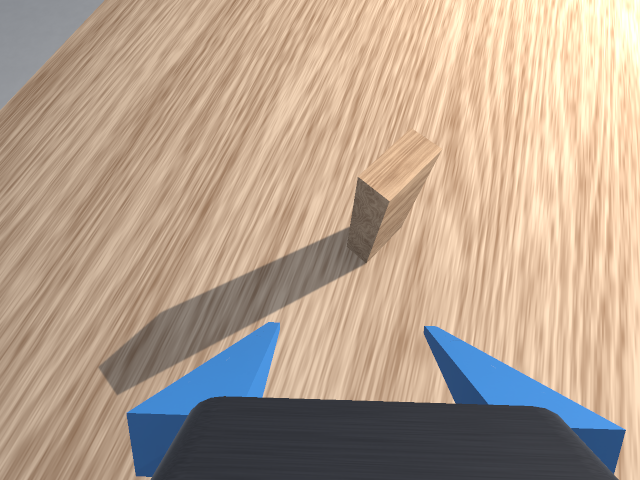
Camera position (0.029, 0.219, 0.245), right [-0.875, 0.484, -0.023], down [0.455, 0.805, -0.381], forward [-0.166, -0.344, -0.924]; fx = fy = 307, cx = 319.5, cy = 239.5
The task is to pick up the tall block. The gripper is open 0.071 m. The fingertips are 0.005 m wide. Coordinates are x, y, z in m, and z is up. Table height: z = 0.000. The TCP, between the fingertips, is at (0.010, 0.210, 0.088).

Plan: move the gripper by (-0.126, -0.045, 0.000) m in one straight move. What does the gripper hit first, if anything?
The tall block

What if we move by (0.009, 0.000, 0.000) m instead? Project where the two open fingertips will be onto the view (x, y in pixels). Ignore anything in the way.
(262, 335) and (407, 339)

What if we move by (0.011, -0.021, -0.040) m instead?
(258, 313) and (370, 315)
